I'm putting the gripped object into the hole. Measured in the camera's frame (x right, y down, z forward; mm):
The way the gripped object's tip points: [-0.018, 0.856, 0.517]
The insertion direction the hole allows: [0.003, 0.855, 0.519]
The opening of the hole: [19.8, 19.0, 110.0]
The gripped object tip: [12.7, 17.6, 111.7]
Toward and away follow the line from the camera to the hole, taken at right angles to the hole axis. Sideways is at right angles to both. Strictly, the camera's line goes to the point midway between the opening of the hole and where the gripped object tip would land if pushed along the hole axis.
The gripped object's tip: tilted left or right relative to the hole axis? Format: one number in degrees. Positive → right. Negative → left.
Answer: -1
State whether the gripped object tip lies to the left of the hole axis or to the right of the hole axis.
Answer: Left
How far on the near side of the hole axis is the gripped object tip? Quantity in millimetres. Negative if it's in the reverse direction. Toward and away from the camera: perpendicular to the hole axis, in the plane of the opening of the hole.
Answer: -0.8
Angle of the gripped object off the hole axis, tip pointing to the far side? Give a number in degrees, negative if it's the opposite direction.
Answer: 0
